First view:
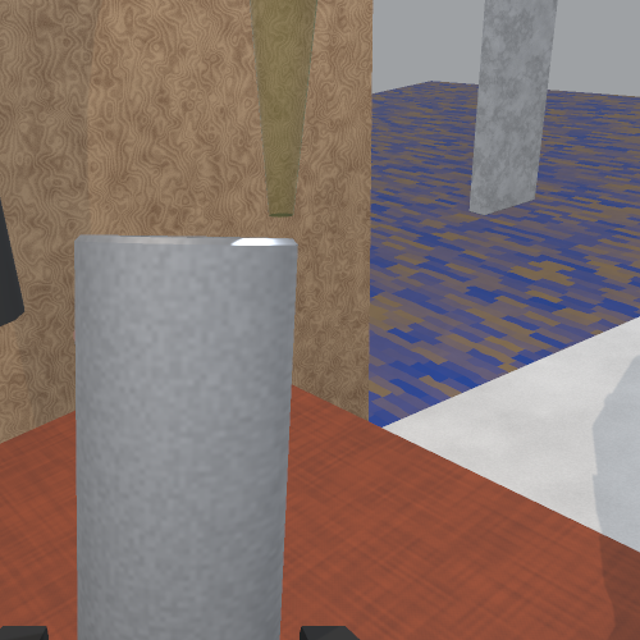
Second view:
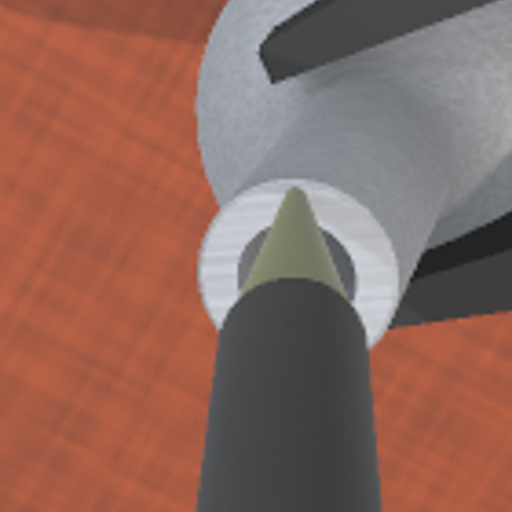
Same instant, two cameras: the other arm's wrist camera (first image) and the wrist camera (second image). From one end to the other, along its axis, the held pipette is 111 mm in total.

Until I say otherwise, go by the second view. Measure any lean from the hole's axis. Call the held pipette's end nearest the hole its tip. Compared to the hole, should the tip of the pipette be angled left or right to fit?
Right.

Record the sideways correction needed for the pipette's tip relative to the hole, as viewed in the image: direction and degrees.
Right, 11°

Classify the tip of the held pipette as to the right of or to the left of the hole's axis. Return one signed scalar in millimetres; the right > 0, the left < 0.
0.3

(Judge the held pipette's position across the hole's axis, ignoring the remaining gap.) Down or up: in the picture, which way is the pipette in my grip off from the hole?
up

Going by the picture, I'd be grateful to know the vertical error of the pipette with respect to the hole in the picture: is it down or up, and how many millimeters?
Up, 7.1 mm

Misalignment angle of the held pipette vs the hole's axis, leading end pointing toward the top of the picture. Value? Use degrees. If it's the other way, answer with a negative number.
-1
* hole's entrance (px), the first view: [185, 236]
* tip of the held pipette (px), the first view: [281, 215]
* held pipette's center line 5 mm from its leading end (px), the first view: [282, 138]
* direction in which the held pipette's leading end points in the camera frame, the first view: [0.04, 0.93, 0.35]
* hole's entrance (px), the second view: [296, 279]
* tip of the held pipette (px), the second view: [295, 197]
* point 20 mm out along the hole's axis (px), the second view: [241, 368]
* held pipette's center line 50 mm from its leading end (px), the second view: [290, 435]
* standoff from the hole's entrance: 1.6 mm
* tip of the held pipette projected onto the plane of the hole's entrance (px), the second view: [299, 192]
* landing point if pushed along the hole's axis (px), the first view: [280, 238]
